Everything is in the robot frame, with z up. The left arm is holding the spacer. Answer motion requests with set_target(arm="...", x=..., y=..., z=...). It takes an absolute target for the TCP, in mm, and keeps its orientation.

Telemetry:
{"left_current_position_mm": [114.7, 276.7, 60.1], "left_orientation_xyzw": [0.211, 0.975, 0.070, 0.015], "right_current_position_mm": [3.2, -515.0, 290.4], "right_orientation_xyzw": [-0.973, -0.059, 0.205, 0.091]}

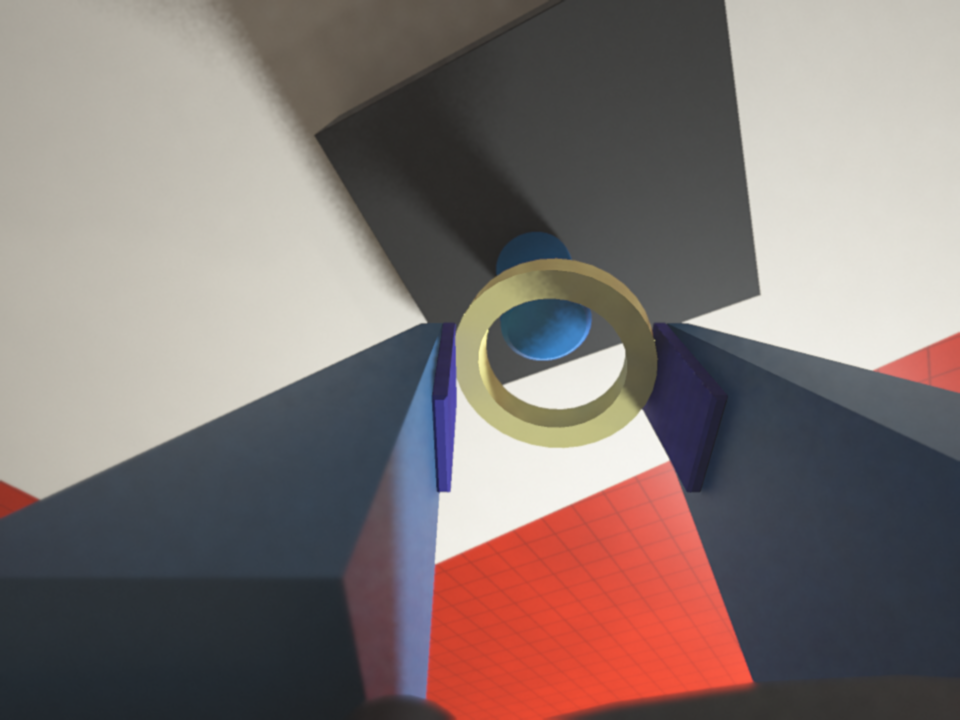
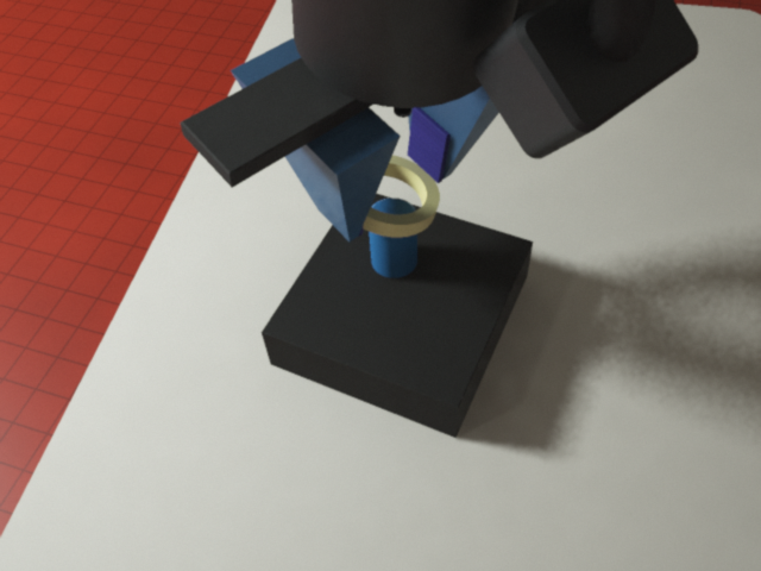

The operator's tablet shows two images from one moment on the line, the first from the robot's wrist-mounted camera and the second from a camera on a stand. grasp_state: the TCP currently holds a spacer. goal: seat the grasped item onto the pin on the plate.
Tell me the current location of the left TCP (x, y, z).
[114.7, 276.7, 60.1]

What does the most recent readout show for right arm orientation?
[-0.973, -0.059, 0.205, 0.091]

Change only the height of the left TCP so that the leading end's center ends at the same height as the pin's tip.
set_target(arm="left", x=114.7, y=276.7, z=54.3)
